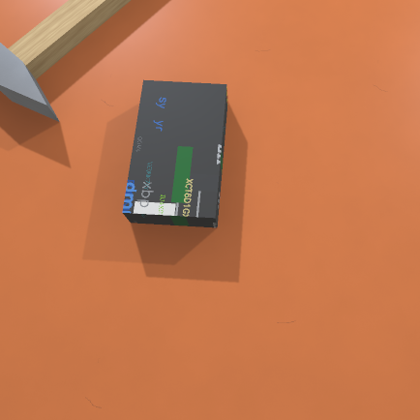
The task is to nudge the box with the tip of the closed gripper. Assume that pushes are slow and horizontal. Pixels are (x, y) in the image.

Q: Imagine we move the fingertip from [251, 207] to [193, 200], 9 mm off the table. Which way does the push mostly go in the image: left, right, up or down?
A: left

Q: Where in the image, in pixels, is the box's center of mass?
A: [179, 152]

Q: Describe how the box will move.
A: It slides, and turns clockwise by about 15° (seen from above).
